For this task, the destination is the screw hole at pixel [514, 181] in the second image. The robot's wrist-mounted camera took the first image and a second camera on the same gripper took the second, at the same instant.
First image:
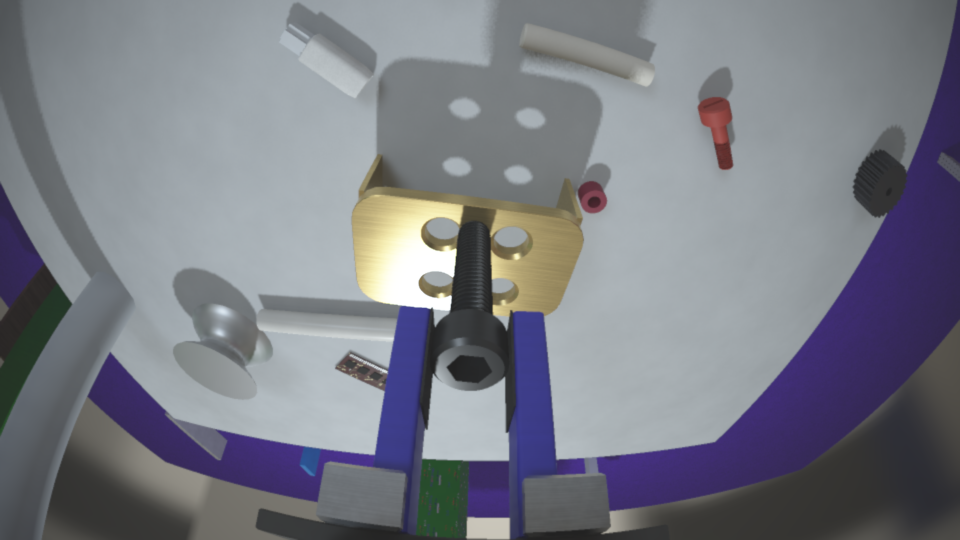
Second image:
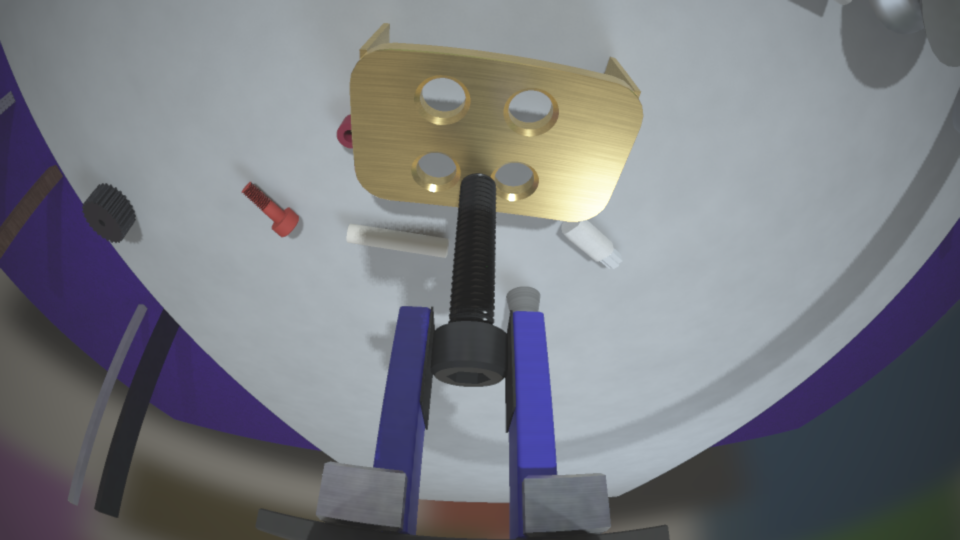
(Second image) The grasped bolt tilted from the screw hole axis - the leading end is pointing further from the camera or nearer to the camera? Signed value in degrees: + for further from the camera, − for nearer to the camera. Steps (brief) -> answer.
If it were straight, the grasped bolt would be seen about 38° from end-on
It's seen about 45° from end-on
Its back end leans 45 - 38 = 7° further from the camera, so its leading end points nearer to the camera
So: -7
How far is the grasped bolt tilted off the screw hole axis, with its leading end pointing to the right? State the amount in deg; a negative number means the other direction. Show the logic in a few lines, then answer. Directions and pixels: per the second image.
Leading end at (478, 185)
50 mm back along its center line: (473, 285)
If it were straight, that would be at (474, 274)
The difference has a component of 2.3 px to the left
At about 2.84 px/mm, that's 2.3 / 2.84 = 0.8 mm
Its back end leans asin(0.8 / 50) = 1° that way, so its leading end points to the right
So: 1
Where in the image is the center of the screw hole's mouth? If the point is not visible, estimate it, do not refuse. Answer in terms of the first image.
(442, 235)
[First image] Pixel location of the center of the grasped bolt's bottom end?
(474, 234)
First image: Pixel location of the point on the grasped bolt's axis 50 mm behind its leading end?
(471, 299)
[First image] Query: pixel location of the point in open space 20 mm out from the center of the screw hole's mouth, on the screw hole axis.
(437, 261)
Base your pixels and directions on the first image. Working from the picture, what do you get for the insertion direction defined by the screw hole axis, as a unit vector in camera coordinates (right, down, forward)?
[0.02, -0.67, 0.75]
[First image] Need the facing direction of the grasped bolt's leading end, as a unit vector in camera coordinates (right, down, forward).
[0.01, -0.56, 0.83]
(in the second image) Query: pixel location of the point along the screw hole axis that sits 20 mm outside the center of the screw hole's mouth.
(516, 212)
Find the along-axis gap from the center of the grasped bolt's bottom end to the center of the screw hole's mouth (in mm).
1.1 mm
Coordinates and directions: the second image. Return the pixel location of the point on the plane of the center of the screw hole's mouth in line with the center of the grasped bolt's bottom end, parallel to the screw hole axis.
(478, 183)
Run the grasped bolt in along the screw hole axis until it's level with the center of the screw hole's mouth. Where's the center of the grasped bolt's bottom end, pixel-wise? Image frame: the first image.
(474, 232)
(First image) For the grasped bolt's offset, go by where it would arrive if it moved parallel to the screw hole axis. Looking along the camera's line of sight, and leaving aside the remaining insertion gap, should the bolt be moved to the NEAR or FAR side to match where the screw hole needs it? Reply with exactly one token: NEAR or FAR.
FAR
